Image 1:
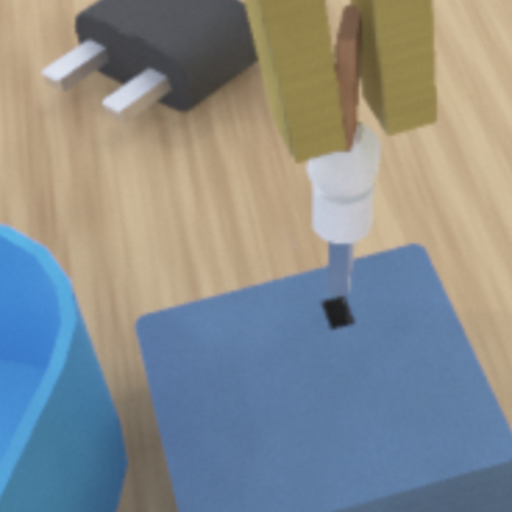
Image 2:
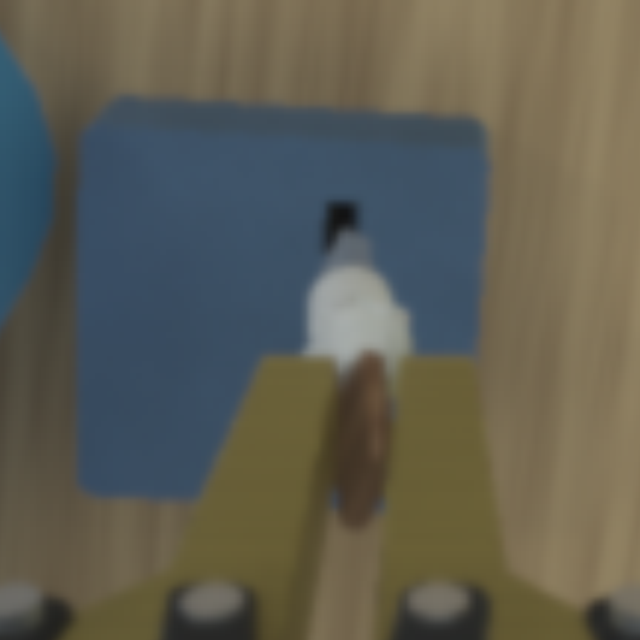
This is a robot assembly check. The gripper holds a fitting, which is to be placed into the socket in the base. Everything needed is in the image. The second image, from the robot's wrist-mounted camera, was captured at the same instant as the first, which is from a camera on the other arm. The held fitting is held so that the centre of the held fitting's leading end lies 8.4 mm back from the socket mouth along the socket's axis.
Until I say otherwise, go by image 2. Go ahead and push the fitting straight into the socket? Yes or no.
No. Tilt the fitting's tail end 7° to the left and 3° nearer to the camera, pivoting on its tip. Twist it 24° anticlockwise, as seen from its tail end. Move the fitting 1.2 mm to the left and 0.7 mm nearer to the camera. Then push it straight in.
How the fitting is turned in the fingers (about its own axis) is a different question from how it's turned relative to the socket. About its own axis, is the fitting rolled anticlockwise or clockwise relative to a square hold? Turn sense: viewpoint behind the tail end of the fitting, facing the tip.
Clockwise
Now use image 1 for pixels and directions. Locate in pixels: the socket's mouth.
(337, 312)
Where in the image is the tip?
(340, 282)
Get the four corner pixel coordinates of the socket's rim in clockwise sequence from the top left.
(322, 301), (343, 296), (353, 322), (332, 328)
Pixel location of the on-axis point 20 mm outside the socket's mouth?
(325, 234)
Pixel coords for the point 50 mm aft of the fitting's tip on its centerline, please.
(348, 65)
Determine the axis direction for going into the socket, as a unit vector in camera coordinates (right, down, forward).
[0.10, 0.68, 0.73]
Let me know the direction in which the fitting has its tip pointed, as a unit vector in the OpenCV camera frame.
[-0.04, 0.65, 0.76]
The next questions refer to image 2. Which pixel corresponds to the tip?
(344, 254)
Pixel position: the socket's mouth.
(341, 228)
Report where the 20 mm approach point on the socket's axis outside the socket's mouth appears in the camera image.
(329, 278)
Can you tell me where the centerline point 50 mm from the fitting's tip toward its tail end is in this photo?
(364, 450)
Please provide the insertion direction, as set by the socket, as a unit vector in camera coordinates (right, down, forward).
[0.00, -0.23, 0.97]
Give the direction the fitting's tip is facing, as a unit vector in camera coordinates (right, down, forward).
[-0.11, -0.31, 0.94]
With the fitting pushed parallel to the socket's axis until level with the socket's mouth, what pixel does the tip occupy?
(348, 234)
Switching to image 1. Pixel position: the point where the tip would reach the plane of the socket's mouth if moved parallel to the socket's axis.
(344, 313)
